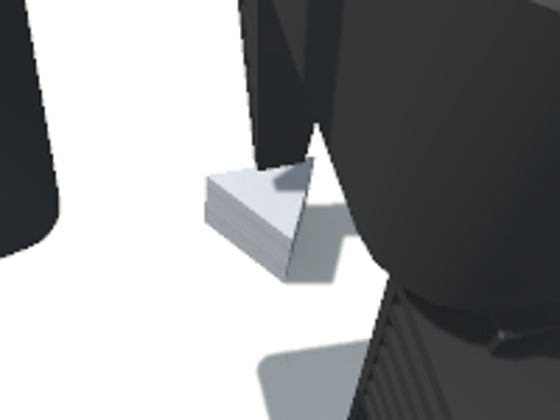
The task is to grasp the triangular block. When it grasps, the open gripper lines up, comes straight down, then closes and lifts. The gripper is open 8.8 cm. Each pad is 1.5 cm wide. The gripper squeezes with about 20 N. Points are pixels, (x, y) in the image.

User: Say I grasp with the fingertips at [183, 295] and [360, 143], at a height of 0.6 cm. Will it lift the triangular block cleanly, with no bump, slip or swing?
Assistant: Yes.
